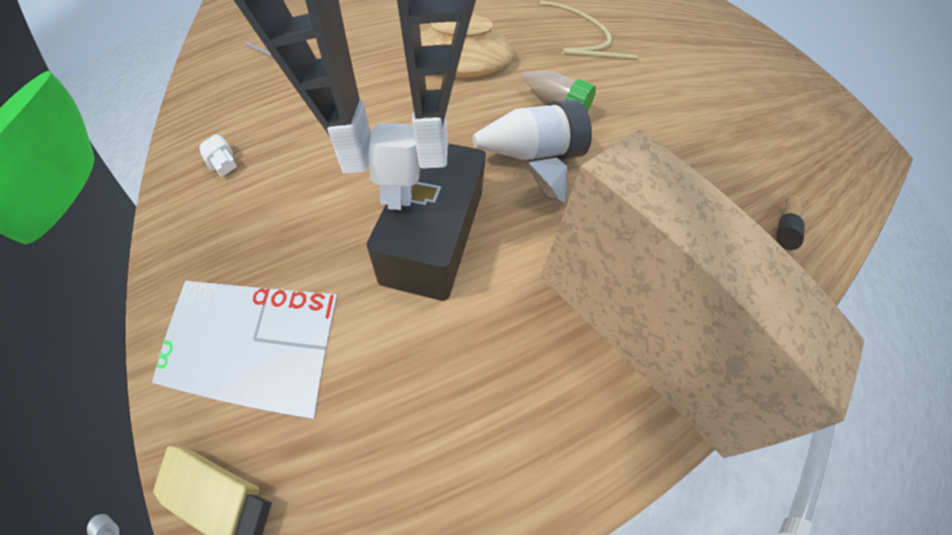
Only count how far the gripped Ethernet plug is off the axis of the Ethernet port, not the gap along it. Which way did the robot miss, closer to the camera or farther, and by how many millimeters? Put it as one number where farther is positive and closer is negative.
-5.9 mm

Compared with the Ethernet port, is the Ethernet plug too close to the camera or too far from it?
Too close

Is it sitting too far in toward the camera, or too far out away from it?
Too far in toward the camera

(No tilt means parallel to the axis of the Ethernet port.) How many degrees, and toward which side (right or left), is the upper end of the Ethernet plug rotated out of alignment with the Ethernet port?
4.4° to the right

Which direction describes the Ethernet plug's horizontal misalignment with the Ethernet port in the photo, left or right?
Left

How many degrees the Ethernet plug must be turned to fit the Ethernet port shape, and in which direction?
14.2° clockwise

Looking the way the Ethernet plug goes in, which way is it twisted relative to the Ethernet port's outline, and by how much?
Counterclockwise, 14.2°

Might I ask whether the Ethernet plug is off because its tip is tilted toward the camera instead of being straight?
No

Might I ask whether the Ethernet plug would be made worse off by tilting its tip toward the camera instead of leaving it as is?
No

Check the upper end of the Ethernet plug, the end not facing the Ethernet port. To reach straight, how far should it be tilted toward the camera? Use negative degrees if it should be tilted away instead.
-1.8°
